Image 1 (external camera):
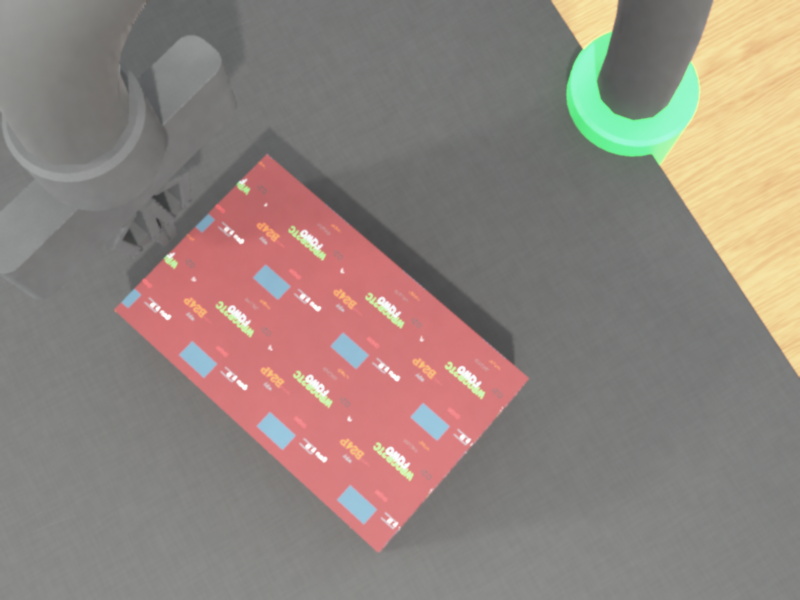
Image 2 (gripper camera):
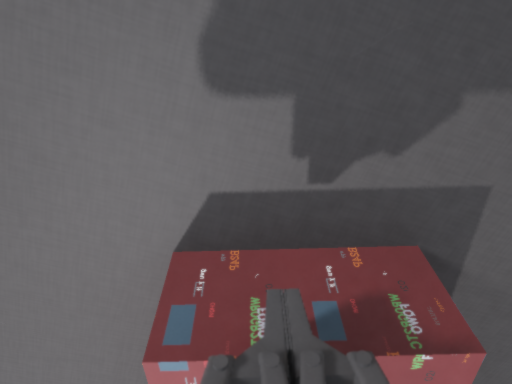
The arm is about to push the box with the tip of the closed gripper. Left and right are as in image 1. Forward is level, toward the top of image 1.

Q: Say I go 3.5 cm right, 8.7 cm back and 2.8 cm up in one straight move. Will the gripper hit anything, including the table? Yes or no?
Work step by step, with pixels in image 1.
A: Path of the gripper's tip: [159, 229] to [199, 356]
Height above the table: 5.8 cm to 8.6 cm
After 1.0 cm, a finger hits the box at [151, 256].
Answer: Yes
